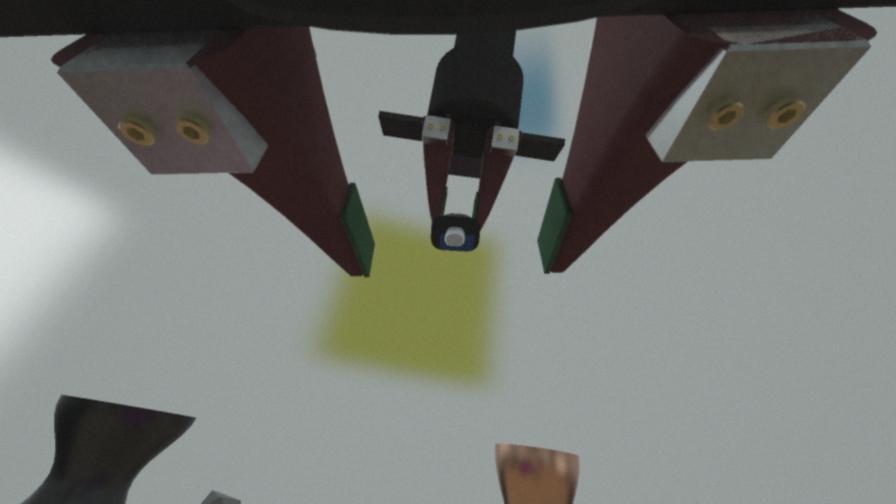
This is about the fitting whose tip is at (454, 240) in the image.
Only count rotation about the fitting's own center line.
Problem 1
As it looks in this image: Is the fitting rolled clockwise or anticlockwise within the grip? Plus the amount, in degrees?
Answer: anticlockwise, 5.5°

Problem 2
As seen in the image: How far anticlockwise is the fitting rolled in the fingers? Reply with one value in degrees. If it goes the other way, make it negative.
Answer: 5.5
